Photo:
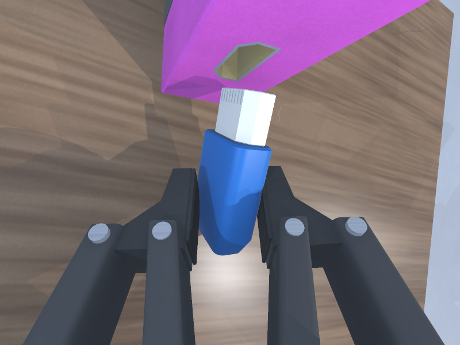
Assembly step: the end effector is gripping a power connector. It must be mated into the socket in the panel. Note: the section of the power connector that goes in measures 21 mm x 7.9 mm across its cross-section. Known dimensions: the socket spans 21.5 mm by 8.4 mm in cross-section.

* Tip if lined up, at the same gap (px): (239, 84)
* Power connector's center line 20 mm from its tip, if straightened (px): (241, 158)
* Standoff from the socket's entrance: 5.7 mm

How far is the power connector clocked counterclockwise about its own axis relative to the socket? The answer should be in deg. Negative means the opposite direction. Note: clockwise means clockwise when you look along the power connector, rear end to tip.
-3

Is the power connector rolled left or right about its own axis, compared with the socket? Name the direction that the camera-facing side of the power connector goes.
Right
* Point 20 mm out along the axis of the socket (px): (237, 136)

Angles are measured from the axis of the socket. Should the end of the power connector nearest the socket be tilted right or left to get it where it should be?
left

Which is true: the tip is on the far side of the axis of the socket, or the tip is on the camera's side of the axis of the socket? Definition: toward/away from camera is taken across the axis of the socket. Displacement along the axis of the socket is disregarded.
Far side

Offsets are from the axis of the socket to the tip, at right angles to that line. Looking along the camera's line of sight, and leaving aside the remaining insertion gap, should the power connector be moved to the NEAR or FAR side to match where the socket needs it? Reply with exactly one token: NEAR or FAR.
NEAR
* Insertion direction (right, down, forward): [0.04, -1.00, 0.02]
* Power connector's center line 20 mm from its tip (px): (232, 156)
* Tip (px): (244, 90)
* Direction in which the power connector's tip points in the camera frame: [0.18, -0.94, -0.28]
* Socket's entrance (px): (240, 63)

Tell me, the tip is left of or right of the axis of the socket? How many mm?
1.5 mm right

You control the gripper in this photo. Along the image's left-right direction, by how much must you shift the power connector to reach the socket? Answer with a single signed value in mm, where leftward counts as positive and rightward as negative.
+1.5 mm
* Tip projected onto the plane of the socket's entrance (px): (245, 71)

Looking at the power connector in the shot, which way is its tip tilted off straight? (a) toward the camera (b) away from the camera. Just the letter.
a

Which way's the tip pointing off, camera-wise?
Toward the camera.
